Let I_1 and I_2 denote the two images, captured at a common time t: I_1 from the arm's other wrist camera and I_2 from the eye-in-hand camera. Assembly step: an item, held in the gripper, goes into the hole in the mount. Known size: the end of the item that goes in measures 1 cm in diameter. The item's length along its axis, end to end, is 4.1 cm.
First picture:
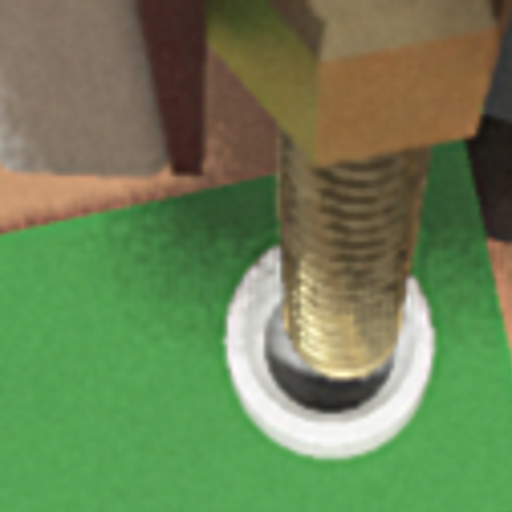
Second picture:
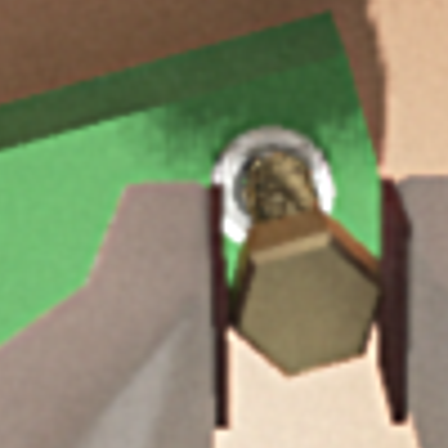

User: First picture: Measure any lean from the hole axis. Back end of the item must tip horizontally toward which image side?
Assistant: Left
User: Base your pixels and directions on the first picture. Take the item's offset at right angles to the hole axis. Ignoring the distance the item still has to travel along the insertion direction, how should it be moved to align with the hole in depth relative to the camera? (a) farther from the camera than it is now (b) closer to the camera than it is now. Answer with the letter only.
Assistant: b
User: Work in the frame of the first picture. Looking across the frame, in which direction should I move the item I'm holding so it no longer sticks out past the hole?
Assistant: To the left.
